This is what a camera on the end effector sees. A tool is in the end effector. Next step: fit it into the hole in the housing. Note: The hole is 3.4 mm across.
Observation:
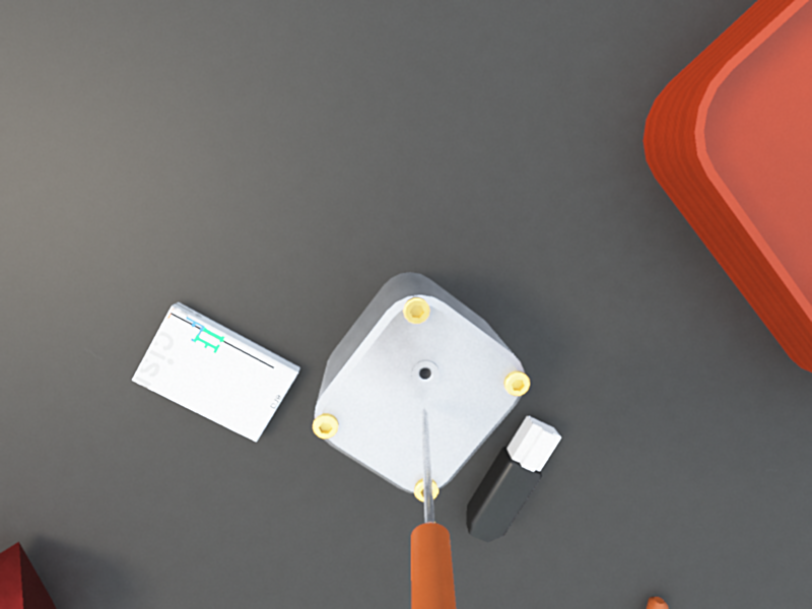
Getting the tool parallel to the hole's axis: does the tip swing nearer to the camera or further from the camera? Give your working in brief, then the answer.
If it were straight, the tool would be seen about 27° from end-on
It's seen about 37° from end-on
Its rear end leans 37 - 27 = 10° further from the camera, so its tip points nearer to the camera
So: Further

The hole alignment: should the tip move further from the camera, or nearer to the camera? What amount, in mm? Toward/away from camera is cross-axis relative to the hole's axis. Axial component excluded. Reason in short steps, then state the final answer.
Tip at (424, 407), hole at (425, 374)
Gap along the axis ≈ 1.9 mm
Pushed straight in, it lands at (423, 404)
Its miss has a component of 28.5 px further from the camera
Scale that way ≈ 3.44 px/mm
Offset = 28.5 / 3.44 = 8.3 mm
So: 8.3 mm nearer

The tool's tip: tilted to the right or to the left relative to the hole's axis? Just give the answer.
Right

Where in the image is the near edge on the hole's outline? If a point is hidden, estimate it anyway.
(424, 368)

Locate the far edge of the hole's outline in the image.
(427, 380)

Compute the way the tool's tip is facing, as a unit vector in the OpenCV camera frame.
[0.00, -0.41, 0.91]

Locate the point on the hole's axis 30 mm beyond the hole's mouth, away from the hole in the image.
(441, 430)

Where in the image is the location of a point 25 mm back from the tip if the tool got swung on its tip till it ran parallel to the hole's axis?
(436, 460)
